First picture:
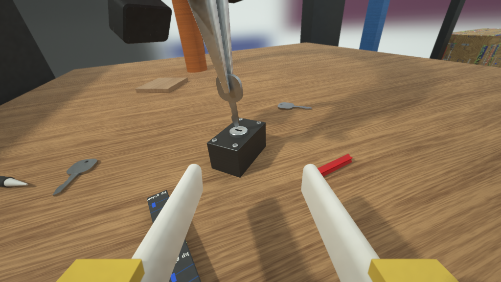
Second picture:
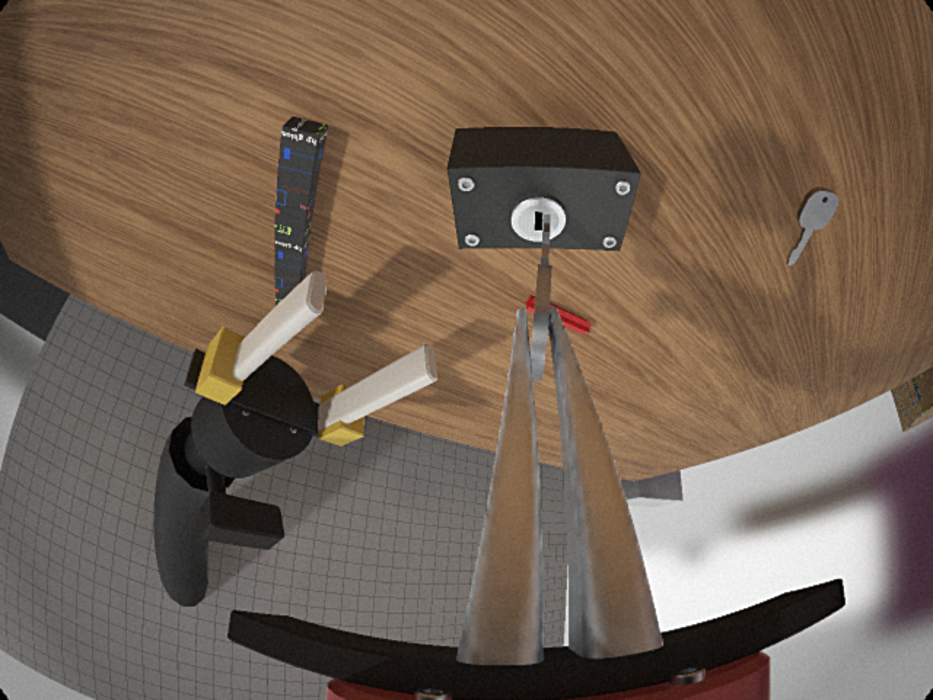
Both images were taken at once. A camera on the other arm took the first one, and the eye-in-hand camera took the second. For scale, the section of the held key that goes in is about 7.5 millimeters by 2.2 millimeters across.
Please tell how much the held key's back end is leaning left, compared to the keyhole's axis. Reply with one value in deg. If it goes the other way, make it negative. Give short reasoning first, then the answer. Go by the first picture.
Leading end at (236, 126)
30 mm back along its center line: (231, 100)
If it were straight, that would be at (233, 98)
The difference has a component of 2.1 px left
At about 1.07 px/mm, that's 2.1 / 1.07 = 2.0 mm
Its back end leans asin(2.0 / 30) = 4° that way, so its leading end points right
Answer: 4
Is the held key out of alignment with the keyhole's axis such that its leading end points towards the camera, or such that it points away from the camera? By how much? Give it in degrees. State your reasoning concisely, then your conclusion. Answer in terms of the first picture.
If it were straight, the held key would be seen about 63° from end-on
It's seen about 57° from end-on
Its back end leans 63 - 57 = 6° towards the camera, so its leading end points away from the camera
Answer: away, 6°
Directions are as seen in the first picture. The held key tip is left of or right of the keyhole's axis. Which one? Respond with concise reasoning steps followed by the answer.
Leading end at (236, 126), keyhole at (238, 130)
Gap along the axis ≈ 2.1 mm
Pushed straight in, it lands at (236, 128)
Its miss has a component of 1.5 px left
Scale that way ≈ 0.98 px/mm
Offset = 1.5 / 0.98 = 1.5 mm
Answer: left
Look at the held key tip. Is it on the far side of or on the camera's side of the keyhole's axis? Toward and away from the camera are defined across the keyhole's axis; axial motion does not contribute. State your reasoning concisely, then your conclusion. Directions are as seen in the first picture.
The first picture: leading end at (236, 126), keyhole at (238, 130)
The second picture: leading end at (547, 217), keyhole at (538, 221)
Let g be the gap along the axis, d the offset away from the first picture's camera, and s the offset to the right in the first picture
s ≈ -1.6 mm
In the first picture it looks 3.7 mm out along the axis: 0.88 g + 0.48 d = 3.7
In the second picture it looks 2.8 mm across the axis (right is positive): 0.9 d + 0.43 s = 2.8
Solving: g = 2.1 mm, d = 3.9 mm
Answer: far side
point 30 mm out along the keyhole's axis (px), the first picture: (235, 102)
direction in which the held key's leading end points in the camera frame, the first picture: [0.12, 0.79, 0.60]
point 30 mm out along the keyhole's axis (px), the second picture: (546, 289)
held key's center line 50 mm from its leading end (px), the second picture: (538, 351)
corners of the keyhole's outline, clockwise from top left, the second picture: (535, 211), (543, 211), (541, 230), (534, 230)
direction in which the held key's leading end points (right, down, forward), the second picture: [0.18, -0.85, 0.50]
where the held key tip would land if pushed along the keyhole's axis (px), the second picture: (546, 213)
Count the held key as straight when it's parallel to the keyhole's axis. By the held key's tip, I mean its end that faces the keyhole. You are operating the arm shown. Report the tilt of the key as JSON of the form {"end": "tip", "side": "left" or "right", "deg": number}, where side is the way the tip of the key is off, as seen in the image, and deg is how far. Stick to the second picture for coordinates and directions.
{"end": "tip", "side": "right", "deg": 7}
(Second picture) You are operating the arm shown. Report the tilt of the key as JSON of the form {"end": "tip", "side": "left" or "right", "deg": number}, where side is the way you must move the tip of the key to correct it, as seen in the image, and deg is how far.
{"end": "tip", "side": "left", "deg": 7}
